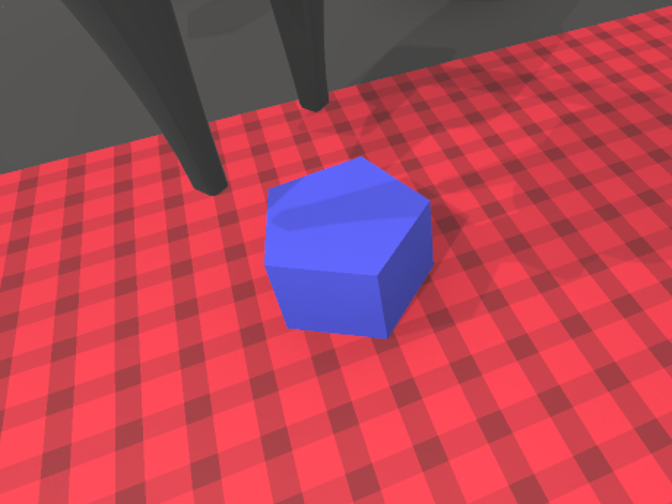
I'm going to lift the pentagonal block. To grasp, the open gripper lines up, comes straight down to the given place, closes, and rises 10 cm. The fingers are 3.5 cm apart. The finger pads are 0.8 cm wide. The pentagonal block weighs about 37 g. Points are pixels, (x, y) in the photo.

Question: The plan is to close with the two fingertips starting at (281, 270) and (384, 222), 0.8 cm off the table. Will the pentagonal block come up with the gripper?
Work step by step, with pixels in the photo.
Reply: Way in: a finger hits the pentagonal block at (376, 168).
Answer: No.
